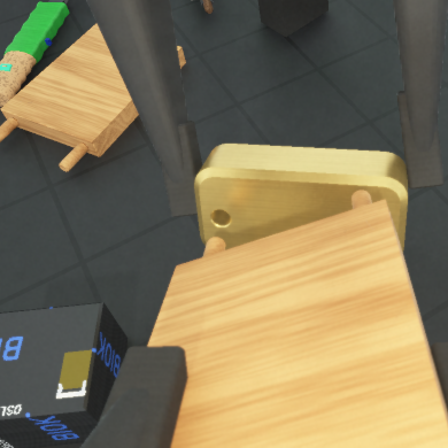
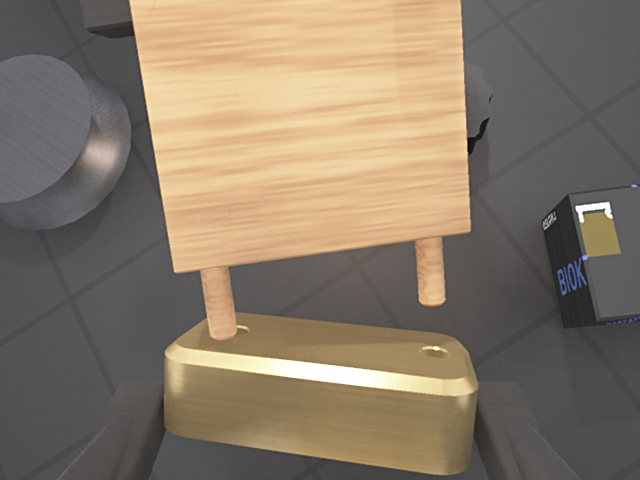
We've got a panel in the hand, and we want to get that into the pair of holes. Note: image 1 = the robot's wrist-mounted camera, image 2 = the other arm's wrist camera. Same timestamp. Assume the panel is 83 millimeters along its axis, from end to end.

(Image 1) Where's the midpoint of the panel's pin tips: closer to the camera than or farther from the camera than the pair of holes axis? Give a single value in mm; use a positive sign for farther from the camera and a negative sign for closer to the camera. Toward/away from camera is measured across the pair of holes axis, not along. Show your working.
Image 1: tip at [287, 221], pair of holes at [292, 223]
Image 2: tip at [331, 318], pair of holes at [331, 340]
Let g be the gap along the axis, d the offset away from image 1's camera, and s the offset to the right in image 1
s ≈ -1.4 mm
In image 1 it looks -0.2 mm out along the axis: 0.58 g + 0.81 d + 0.01 s = -0.2
In image 2 it looks 4.0 mm out along the axis: 0.95 g + 0.3 d + 0.12 s = 4.0
Solving: g = 5.8 mm, d = -4.4 mm
=> -4.4
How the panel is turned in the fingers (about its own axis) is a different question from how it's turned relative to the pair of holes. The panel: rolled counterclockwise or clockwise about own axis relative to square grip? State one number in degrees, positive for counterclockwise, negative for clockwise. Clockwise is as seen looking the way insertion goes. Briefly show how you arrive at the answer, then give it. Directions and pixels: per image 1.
Across its tip, its midline runs from [208, 246] to [369, 194]
Square in the fingers, that would run from [201, 222] to [373, 220]
So it's rolled about 19° counterclockwise
=> 19
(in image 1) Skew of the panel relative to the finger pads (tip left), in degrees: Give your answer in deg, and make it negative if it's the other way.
0
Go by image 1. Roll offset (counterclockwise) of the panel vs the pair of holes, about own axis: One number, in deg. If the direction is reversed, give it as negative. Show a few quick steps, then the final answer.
Across its tip, its midline runs from [208, 246] to [369, 194]
Matched to the pair of holes, that would run from [201, 222] to [373, 220]
So it's rolled about 19° counterclockwise
=> 19
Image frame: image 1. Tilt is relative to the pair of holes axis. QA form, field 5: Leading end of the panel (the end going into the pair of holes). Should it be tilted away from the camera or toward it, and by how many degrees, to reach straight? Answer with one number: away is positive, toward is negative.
-7°
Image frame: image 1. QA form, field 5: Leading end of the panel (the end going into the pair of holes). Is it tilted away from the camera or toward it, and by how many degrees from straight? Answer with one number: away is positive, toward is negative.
7°
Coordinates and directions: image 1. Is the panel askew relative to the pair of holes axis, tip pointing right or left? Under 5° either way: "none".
Left
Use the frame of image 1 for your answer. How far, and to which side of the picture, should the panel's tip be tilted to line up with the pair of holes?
6° to the right
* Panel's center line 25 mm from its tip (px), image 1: [284, 275]
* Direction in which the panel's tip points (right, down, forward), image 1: [-0.02, -0.41, 0.91]
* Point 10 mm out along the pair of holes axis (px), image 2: [334, 291]
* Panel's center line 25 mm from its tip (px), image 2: [317, 187]
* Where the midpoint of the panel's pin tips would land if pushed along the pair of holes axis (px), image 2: [329, 348]
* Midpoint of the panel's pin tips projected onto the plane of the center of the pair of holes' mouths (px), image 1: [291, 209]
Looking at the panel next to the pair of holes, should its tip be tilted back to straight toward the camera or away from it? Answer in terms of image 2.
Its tip should be tilted back toward the camera.
